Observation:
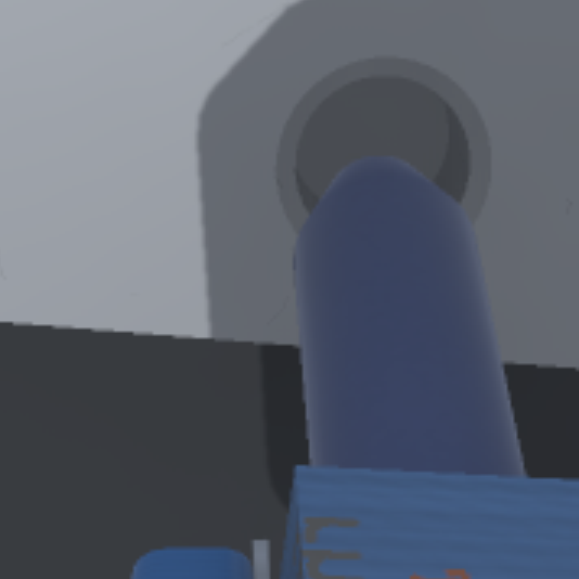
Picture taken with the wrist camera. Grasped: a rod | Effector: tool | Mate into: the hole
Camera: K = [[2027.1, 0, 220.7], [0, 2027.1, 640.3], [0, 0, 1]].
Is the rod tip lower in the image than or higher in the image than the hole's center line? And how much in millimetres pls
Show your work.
Tip at [376, 199], hole at [383, 168]
Gap along the axis ≈ 5.9 mm
Pushed straight in, it lands at [371, 184]
Its miss has a component of 16.3 px toward the bottom of the picture
Scale that way ≈ 15.33 px/mm
Offset = 16.3 / 15.33 = 1.1 mm
Answer: lower, 1.1 mm
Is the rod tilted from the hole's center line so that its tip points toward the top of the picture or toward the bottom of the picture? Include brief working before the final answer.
Tip at [376, 199]
30 mm back along its center line: [420, 499]
If it were straight, that would be at [413, 297]
The difference has a component of 212.9 px toward the bottom of the picture
At about 18.97 px/mm, that's 212.9 / 18.97 = 11.2 mm
Its tail end leans asin(11.2 / 30) = 22° that way, so its tip points toward the top of the picture
Answer: up
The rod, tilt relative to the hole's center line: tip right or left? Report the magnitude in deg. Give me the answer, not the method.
left, 2 deg
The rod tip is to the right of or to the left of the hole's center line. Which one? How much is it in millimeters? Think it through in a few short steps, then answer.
Tip at [376, 199], hole at [383, 168]
Gap along the axis ≈ 5.9 mm
Pushed straight in, it lands at [371, 184]
Its miss has a component of 12.3 px left
Scale that way ≈ 15.11 px/mm
Offset = 12.3 / 15.11 = 0.8 mm
Answer: left, 0.8 mm
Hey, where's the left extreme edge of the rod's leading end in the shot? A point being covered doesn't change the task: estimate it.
[327, 200]
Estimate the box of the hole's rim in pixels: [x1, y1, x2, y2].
[295, 77, 472, 256]
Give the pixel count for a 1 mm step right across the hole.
15.1
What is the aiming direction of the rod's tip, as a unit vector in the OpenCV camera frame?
[-0.02, -0.69, 0.73]
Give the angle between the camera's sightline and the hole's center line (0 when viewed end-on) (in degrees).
9 deg
